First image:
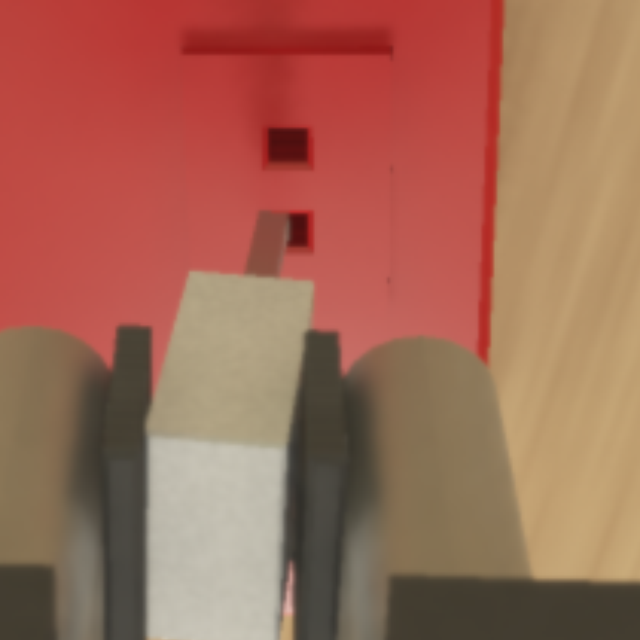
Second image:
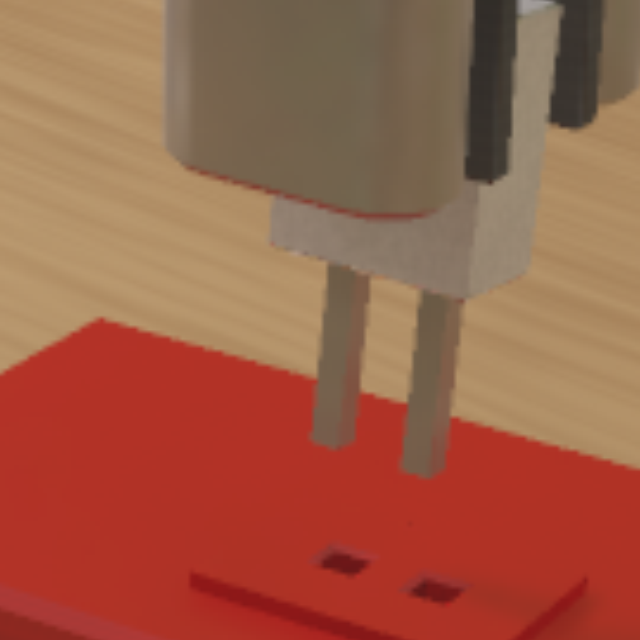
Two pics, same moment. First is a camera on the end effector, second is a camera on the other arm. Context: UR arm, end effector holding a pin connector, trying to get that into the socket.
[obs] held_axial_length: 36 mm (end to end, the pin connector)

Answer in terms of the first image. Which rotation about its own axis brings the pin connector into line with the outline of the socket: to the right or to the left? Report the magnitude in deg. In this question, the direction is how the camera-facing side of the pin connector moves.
3° left

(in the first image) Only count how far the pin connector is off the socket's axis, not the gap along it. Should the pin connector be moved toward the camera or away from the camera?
toward the camera

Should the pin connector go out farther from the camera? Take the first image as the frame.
No

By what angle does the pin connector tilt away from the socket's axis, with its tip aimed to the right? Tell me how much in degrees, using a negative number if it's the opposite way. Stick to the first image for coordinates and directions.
4

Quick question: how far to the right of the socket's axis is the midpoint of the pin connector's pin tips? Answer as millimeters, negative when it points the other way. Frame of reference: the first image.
-1.0

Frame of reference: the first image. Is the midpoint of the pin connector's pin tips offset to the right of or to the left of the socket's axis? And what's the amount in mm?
1.0 mm left

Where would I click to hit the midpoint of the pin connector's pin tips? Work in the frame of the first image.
(271, 267)

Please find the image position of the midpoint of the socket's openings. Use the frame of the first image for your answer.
(288, 190)

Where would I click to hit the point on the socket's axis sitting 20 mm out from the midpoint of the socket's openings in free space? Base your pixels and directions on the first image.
(282, 318)

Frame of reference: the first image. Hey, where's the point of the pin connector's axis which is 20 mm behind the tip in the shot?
(241, 408)

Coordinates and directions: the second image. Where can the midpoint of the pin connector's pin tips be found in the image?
(377, 455)

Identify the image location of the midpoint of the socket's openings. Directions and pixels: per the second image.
(389, 573)

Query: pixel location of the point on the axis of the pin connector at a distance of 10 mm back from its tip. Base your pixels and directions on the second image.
(390, 330)

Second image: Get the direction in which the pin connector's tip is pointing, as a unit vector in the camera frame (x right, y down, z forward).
[-0.08, 0.91, 0.42]

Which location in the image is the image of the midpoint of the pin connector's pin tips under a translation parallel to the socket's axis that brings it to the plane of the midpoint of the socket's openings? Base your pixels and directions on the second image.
(370, 559)

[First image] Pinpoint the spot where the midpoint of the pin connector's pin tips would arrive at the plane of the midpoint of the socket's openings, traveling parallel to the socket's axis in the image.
(274, 214)
